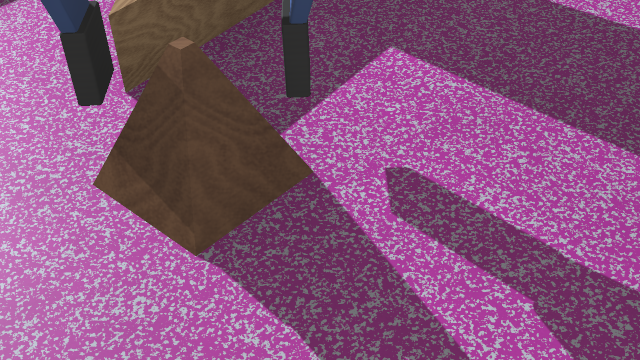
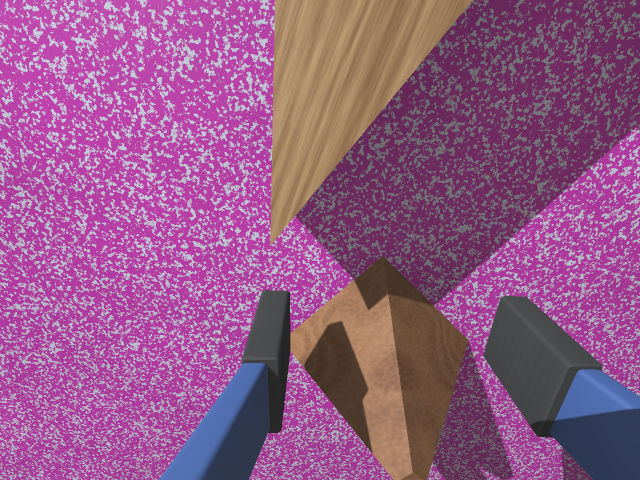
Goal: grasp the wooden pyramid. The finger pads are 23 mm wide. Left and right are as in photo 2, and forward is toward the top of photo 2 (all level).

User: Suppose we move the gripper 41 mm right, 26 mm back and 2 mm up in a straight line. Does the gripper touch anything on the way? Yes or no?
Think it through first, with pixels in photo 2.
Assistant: Path of the gripper's tip: (391, 325) to (495, 387)
Height above the table: 25 mm to 27 mm
After 21 mm, a finger hits the wooden pyramid at (336, 378).
Answer: Yes
